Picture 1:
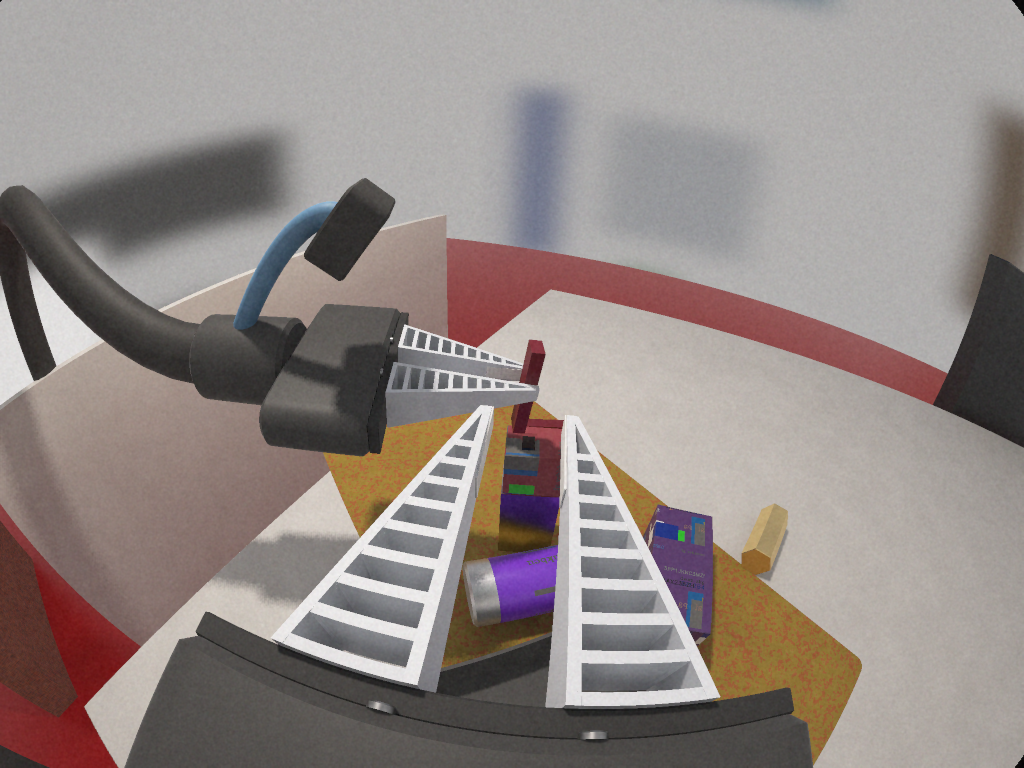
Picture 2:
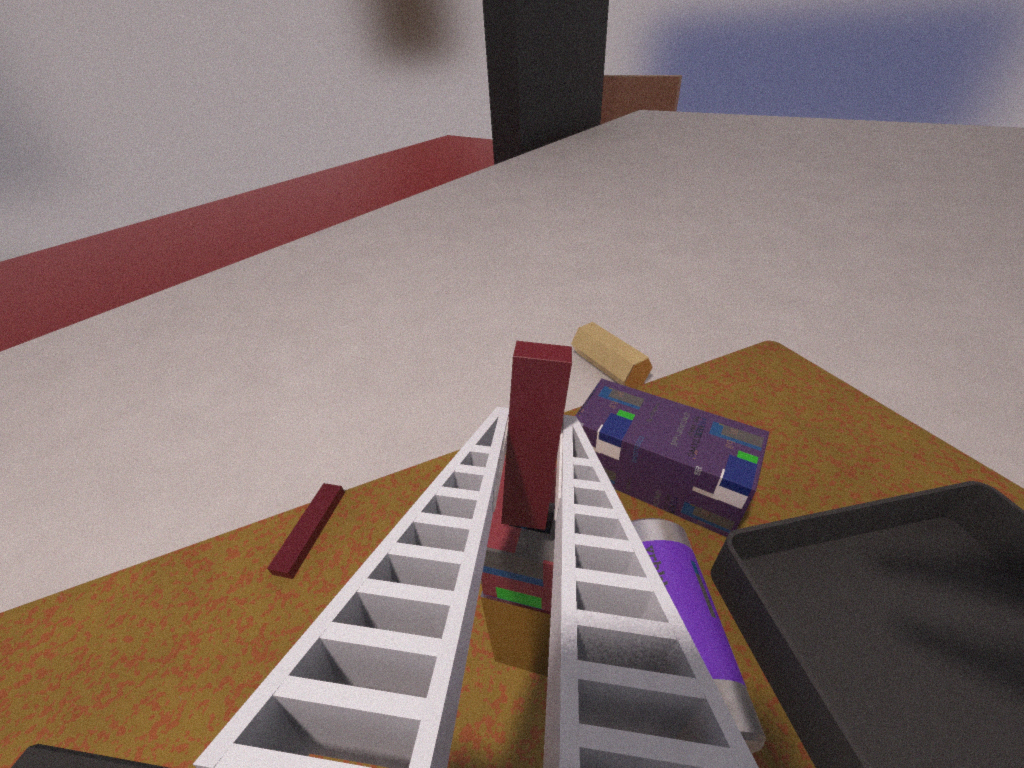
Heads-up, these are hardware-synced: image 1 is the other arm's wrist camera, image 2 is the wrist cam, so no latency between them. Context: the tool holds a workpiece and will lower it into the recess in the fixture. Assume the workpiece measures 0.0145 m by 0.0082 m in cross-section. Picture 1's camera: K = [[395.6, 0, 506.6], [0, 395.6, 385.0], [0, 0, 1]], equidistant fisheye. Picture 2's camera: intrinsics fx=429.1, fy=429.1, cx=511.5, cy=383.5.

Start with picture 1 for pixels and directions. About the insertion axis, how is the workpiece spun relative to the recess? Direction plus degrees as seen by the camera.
CCW 8.2°
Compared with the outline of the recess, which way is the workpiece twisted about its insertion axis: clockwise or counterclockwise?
It's twisted counterclockwise.
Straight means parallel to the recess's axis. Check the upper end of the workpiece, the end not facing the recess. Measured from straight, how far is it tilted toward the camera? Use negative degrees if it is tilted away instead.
4.5°
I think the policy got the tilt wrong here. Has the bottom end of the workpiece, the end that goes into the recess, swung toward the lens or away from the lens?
away
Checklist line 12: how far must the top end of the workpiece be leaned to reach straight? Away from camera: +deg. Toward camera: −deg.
4.5°
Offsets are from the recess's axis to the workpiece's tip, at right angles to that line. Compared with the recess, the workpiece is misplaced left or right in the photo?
Left
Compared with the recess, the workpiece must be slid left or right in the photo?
Right
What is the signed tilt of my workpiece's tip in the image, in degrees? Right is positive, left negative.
-7.1°
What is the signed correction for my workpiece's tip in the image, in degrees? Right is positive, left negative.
7.1°
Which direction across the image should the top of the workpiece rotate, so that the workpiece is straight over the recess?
Left
